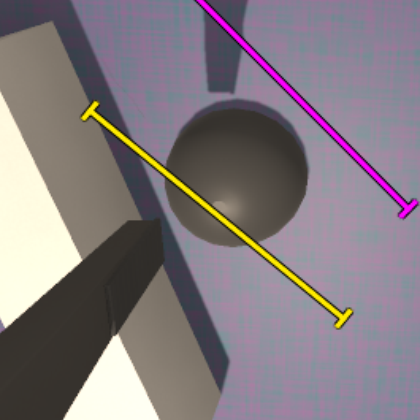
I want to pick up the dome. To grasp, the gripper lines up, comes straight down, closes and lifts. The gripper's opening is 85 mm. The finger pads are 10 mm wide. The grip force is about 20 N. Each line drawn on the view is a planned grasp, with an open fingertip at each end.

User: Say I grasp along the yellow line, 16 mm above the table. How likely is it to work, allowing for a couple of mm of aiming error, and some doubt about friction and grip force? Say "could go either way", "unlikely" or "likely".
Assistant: unlikely
